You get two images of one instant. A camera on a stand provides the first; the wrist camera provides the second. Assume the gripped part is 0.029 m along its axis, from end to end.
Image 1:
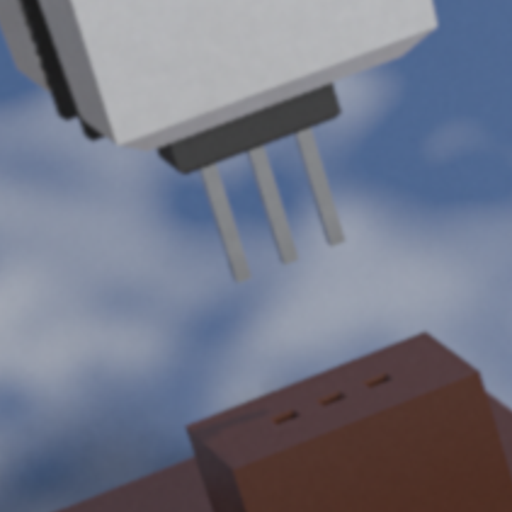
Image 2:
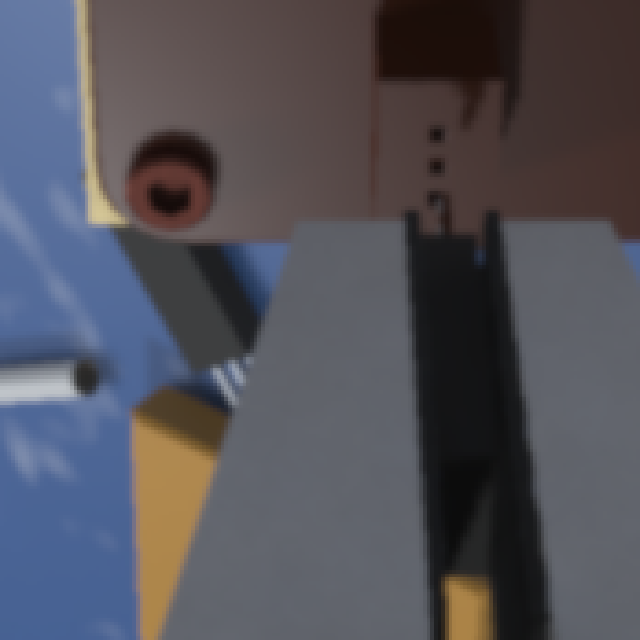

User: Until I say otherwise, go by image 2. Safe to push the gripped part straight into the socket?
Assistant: Yes. It's lined up and straight, so push it straight in.
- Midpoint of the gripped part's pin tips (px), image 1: (289, 260)
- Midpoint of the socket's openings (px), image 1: (331, 398)
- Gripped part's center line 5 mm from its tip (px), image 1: (261, 169)
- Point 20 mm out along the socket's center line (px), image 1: (216, 31)
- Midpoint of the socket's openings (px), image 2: (437, 167)
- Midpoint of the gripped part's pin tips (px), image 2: (442, 230)
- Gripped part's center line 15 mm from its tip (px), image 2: (452, 369)
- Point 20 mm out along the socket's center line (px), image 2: (452, 342)
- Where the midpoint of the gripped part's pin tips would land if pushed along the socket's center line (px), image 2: (437, 168)
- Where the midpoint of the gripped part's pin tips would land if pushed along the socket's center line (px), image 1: (332, 398)
